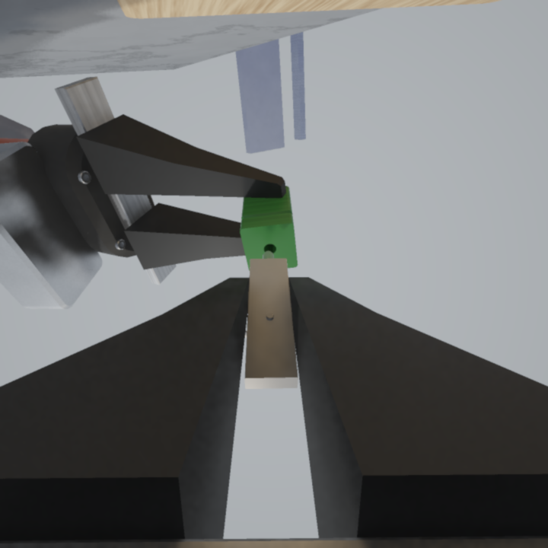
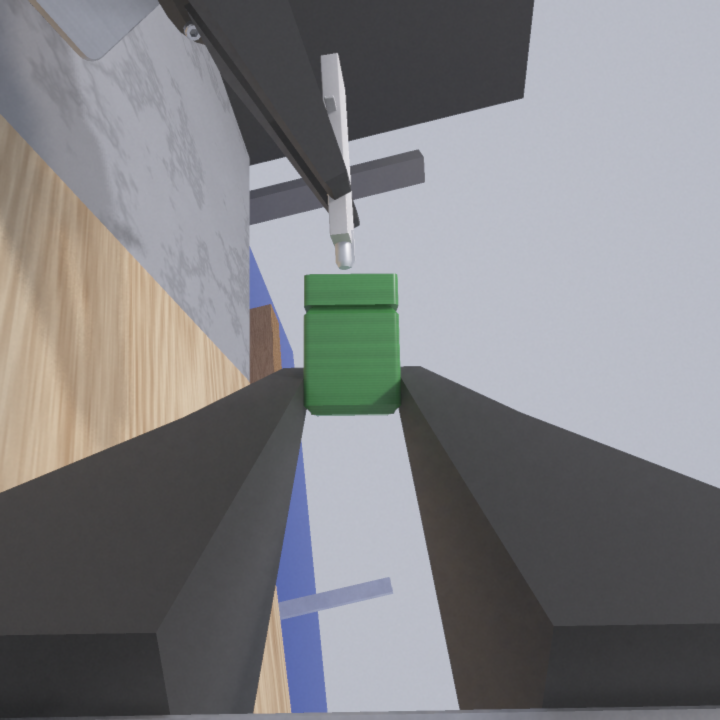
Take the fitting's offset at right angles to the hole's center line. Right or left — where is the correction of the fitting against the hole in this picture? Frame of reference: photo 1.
Right

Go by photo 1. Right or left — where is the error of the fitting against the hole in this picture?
Left

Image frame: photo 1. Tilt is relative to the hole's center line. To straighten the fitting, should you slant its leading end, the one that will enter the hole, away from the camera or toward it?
toward

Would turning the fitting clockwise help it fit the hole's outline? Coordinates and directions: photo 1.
No.

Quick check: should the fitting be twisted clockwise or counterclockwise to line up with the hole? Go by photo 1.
counterclockwise

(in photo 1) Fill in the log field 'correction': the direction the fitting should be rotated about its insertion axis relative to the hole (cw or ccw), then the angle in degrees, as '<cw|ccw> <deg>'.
ccw 7

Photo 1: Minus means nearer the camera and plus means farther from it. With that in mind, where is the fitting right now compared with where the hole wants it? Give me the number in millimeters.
-1 mm

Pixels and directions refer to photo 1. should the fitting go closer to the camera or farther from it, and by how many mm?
farther from the camera, 1 mm

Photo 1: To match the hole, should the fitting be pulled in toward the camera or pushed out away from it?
Pushed out
